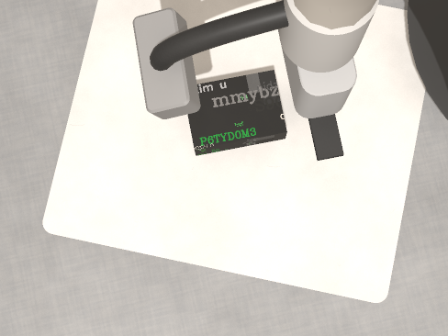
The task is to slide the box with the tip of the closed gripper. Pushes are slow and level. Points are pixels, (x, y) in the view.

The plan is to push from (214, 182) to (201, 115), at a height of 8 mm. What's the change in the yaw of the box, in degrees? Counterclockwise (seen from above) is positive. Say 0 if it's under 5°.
-41

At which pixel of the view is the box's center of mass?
(234, 113)

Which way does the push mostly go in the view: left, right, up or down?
up
